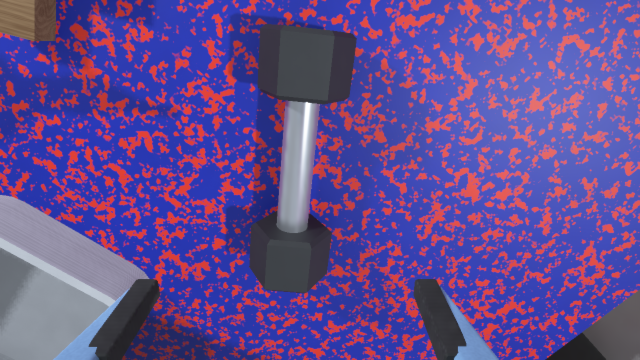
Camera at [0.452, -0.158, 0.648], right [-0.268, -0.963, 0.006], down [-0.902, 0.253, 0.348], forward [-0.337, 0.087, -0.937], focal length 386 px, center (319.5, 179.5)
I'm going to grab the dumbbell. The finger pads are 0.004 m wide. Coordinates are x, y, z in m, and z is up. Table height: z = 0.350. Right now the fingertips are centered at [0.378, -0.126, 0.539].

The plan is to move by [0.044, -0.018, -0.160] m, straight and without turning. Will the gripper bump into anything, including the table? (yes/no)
no
